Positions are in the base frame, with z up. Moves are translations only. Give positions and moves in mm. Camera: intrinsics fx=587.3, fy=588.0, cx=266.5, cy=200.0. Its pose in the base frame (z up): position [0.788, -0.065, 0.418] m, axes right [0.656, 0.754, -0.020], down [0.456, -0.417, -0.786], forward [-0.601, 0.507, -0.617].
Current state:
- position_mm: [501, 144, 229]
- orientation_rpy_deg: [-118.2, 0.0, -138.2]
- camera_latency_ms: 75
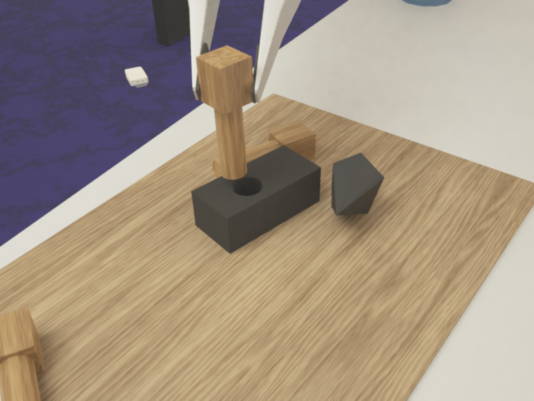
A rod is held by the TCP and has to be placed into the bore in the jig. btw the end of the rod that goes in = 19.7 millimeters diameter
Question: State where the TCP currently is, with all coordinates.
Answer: [501, 144, 229]
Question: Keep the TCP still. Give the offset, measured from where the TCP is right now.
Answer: [0, 0, 0]
